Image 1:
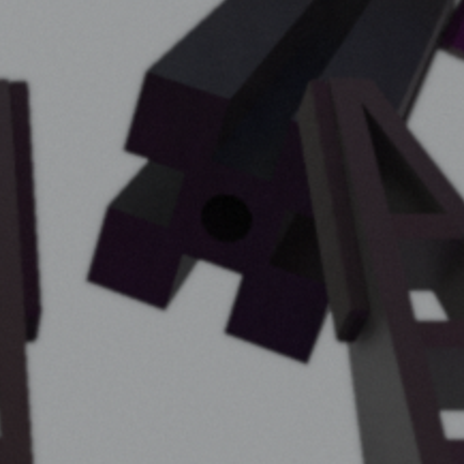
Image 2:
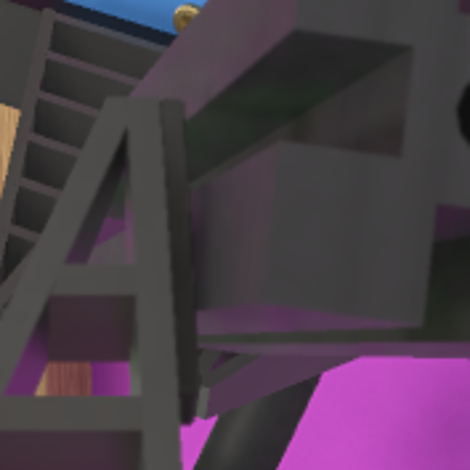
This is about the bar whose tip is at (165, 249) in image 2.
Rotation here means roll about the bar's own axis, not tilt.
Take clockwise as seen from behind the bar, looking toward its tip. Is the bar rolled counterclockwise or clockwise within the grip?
clockwise
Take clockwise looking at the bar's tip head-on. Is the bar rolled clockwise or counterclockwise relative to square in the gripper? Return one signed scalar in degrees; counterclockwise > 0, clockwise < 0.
8
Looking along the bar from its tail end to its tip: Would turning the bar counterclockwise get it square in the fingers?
yes
